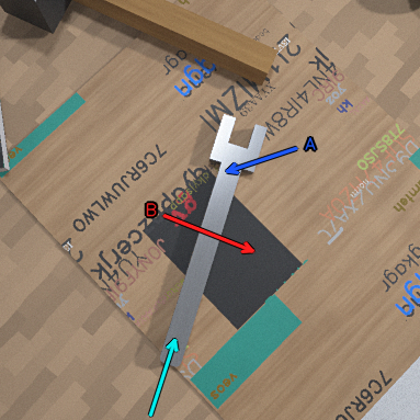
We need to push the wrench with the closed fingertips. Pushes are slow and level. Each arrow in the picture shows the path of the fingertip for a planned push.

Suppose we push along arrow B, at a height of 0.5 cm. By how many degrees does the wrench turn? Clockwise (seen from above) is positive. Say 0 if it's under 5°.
-24
